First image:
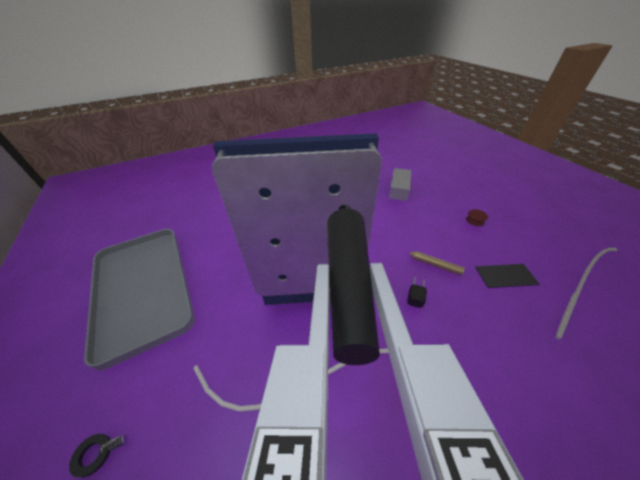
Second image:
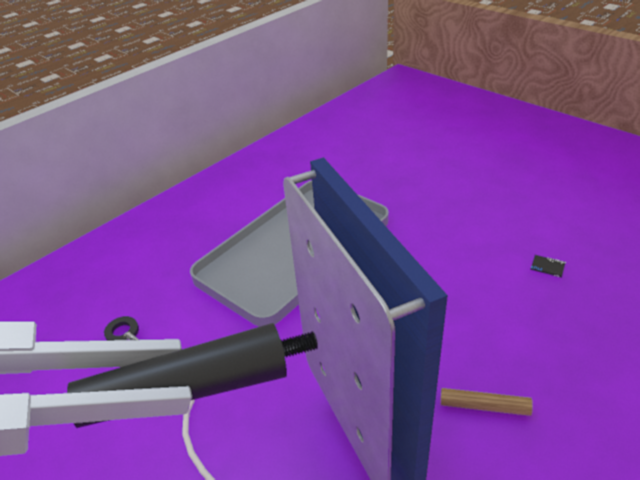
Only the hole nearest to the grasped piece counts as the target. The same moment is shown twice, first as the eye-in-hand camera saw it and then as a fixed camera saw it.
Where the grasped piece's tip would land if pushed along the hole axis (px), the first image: (340, 191)
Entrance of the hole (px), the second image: (355, 313)
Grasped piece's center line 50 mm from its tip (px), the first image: (348, 253)

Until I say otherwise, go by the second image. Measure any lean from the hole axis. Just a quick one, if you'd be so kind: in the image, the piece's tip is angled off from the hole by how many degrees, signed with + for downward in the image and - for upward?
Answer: +6°
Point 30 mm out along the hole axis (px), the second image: (302, 333)
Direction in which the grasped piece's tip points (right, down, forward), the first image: [0.02, -0.65, 0.76]
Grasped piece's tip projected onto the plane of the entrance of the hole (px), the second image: (359, 322)
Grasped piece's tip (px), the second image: (315, 340)
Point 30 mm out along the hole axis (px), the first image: (338, 211)
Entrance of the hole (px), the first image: (334, 189)
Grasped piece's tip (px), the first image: (344, 209)

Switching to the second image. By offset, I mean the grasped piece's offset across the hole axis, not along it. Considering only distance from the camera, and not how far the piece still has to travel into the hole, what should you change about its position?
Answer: Move it farther from the camera

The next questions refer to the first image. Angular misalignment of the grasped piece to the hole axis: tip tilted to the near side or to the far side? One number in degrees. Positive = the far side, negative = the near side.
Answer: 5
